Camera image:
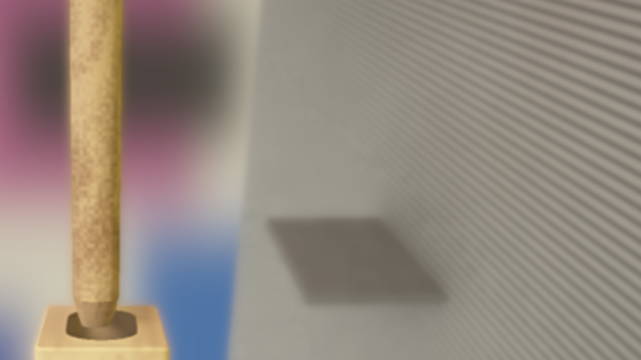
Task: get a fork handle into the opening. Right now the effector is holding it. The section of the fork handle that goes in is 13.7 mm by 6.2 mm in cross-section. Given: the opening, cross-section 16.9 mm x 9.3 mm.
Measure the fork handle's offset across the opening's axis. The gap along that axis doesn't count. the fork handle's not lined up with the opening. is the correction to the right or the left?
to the right
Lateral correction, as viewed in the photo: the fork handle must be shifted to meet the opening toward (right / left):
Right
